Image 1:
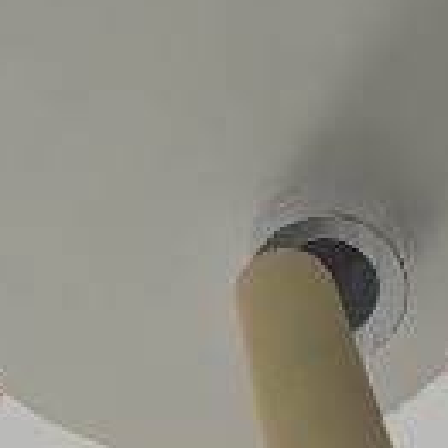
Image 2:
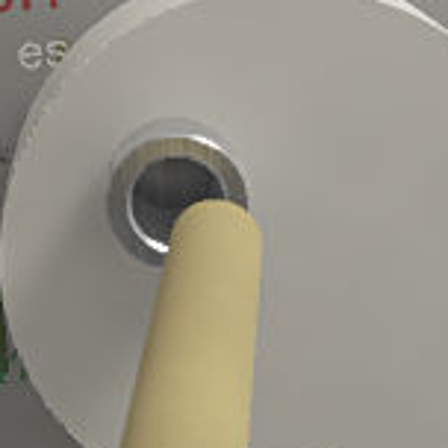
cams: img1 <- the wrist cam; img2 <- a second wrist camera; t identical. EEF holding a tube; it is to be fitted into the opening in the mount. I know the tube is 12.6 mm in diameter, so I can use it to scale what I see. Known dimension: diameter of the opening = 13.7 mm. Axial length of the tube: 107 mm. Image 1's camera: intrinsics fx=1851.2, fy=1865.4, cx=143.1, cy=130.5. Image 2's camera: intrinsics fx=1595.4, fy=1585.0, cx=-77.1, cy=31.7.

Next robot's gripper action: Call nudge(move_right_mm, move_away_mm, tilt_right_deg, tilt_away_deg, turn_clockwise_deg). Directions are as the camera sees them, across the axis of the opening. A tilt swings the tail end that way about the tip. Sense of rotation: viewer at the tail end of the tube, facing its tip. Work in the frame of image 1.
nudge(5.0, 2.9, -7, 3, 0)
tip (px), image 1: (284, 298)
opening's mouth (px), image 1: (325, 291)
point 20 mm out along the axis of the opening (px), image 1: (325, 359)
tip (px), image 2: (216, 242)
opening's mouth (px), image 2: (177, 203)
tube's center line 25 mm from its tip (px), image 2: (206, 306)
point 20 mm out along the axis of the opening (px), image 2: (185, 242)
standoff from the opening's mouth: 9.4 mm
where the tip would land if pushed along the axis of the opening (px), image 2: (211, 224)
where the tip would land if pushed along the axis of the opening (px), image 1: (285, 268)
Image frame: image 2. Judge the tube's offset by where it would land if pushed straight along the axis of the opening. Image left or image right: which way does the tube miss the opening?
Image right
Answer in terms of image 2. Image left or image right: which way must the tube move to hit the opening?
Image left
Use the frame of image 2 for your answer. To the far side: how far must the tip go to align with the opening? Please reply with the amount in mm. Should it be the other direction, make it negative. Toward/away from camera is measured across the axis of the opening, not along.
-4.0
